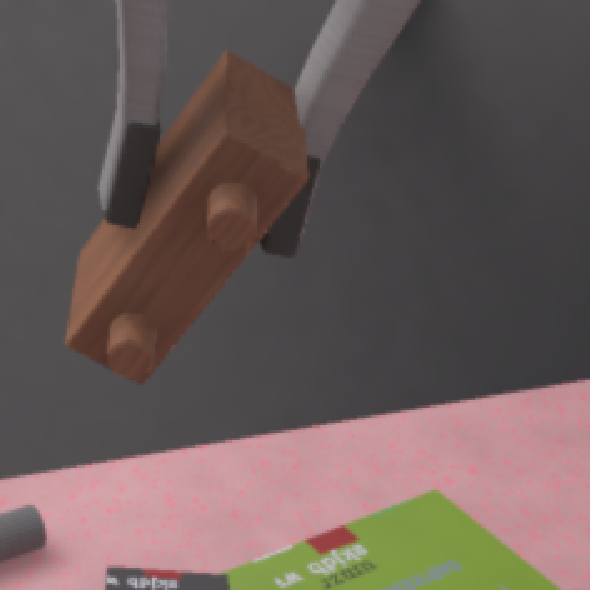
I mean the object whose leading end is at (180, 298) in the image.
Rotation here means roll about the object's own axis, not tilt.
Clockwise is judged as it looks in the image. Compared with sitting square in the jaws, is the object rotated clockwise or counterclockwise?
Clockwise

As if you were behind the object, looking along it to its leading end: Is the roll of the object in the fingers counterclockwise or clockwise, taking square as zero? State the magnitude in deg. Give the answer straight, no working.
18 degrees counterclockwise

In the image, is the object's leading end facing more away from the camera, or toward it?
Toward
